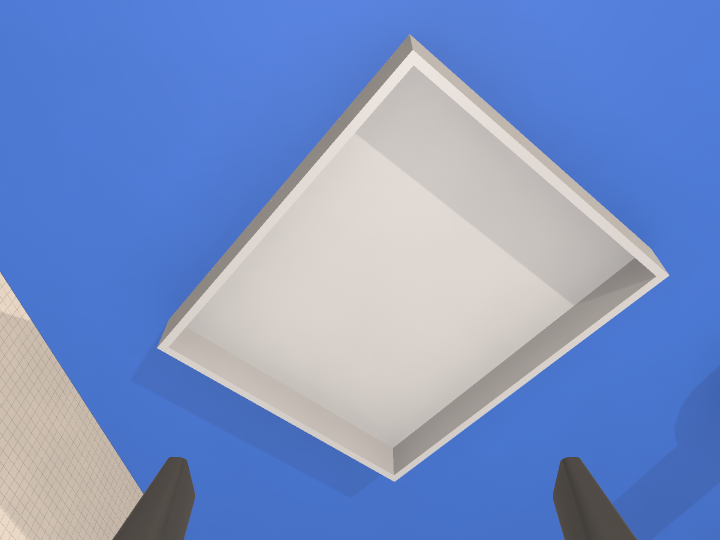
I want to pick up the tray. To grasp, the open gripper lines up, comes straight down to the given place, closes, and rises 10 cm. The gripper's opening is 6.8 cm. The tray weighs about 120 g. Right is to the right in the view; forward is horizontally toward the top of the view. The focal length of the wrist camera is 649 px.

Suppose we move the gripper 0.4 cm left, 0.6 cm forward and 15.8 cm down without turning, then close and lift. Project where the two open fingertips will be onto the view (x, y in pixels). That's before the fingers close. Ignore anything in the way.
[273, 129] and [450, 127]

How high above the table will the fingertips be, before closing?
2.7 cm

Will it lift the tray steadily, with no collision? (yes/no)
no
